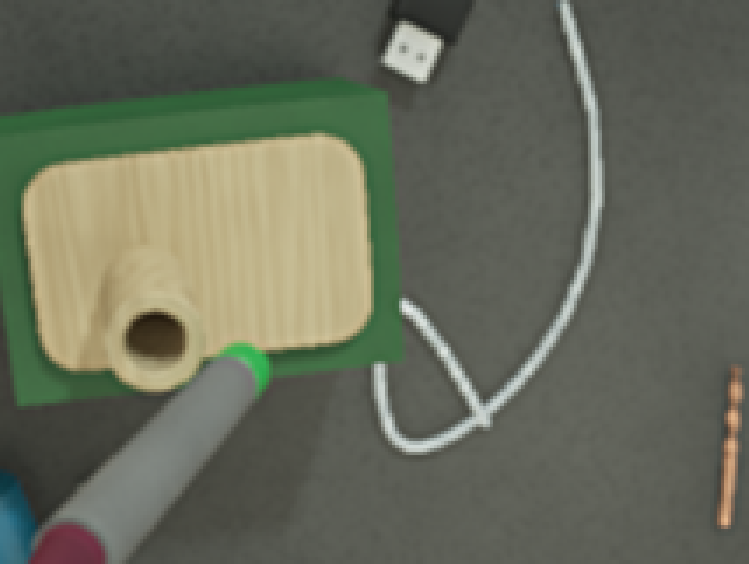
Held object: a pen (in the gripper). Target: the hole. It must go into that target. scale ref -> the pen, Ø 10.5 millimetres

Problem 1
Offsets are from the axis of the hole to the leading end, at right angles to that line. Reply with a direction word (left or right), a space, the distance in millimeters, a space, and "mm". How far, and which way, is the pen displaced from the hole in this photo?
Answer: right 14.1 mm
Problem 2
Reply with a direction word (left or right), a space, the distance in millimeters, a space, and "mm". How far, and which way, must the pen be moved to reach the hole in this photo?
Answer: left 14.1 mm
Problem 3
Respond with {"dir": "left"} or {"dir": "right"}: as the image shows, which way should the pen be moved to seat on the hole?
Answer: {"dir": "left"}
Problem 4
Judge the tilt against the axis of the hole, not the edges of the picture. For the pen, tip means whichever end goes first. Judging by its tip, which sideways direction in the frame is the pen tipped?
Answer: Right
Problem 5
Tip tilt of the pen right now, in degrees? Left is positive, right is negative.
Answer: -21°
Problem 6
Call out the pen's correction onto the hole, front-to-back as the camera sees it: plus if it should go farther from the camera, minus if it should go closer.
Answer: -9.1 mm
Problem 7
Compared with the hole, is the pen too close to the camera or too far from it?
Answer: Too far
